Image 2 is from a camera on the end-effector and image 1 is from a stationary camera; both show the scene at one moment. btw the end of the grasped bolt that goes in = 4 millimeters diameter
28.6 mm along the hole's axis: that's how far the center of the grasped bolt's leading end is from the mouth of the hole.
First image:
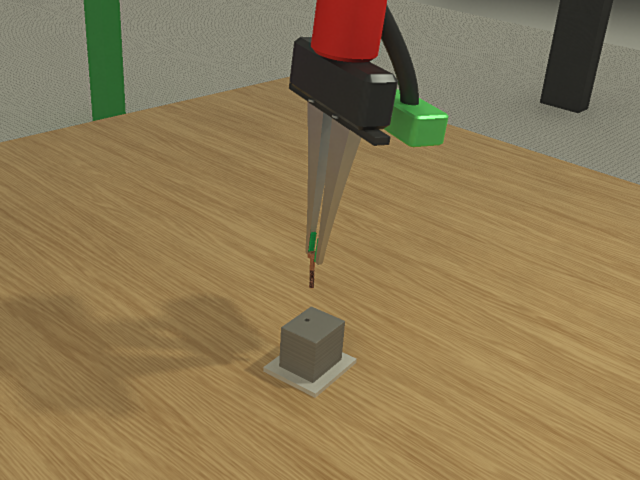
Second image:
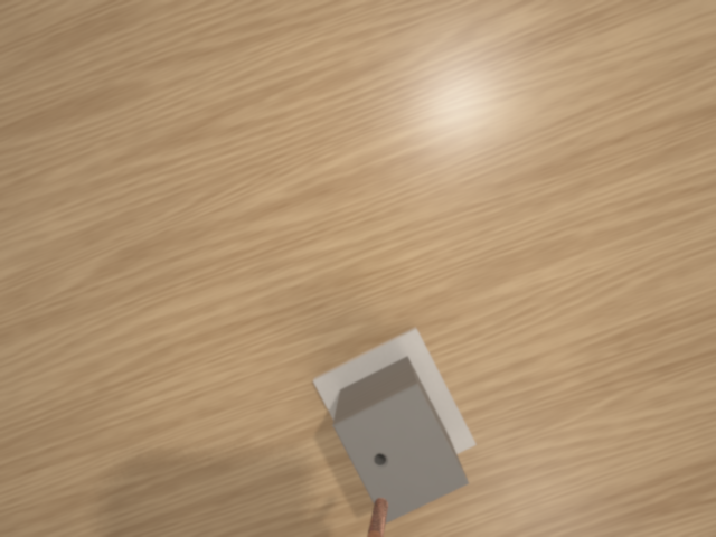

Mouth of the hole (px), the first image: [307, 319]
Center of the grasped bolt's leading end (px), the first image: [311, 287]
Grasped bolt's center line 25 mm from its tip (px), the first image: [312, 257]
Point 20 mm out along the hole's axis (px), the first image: [308, 297]
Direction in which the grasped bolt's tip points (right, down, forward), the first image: [-0.03, 0.94, 0.33]
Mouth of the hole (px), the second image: [380, 460]
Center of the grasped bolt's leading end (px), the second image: [381, 504]
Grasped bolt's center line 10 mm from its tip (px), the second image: [377, 526]
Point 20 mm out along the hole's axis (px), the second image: [381, 494]
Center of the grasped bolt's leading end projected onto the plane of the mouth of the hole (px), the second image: [379, 454]
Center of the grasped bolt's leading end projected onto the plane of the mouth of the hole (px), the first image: [309, 318]
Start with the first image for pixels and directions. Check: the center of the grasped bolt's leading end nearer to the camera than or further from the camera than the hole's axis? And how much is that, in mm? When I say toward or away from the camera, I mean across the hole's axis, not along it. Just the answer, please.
Further, 1.4 mm
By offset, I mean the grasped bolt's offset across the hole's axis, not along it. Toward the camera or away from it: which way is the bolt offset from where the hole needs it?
Away
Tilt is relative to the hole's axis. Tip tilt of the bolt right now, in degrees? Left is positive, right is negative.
-2°
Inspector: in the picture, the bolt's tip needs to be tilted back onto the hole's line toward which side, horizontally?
Left
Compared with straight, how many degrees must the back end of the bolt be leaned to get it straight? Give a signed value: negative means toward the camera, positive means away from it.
-8°
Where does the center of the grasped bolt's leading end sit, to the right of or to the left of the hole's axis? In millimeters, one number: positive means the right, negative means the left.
1.9
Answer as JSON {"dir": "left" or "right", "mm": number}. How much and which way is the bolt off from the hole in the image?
{"dir": "right", "mm": 1.9}
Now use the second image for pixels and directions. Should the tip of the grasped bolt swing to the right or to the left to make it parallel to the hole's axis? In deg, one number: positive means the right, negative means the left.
-8
